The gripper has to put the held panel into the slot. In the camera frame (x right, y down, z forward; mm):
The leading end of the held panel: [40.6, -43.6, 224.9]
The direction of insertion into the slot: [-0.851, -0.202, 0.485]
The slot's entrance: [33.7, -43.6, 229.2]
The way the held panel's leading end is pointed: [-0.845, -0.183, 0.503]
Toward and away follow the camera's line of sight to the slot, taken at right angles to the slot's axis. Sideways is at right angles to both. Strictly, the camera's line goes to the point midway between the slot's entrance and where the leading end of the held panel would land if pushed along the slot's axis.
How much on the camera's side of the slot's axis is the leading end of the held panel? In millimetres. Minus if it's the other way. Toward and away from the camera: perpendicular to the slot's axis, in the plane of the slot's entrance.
0.2
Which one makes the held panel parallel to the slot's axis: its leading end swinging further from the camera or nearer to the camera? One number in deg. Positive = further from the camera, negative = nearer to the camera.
-1
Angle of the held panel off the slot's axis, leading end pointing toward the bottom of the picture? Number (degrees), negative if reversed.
1
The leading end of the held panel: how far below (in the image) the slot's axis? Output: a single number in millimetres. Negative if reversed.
-1.6
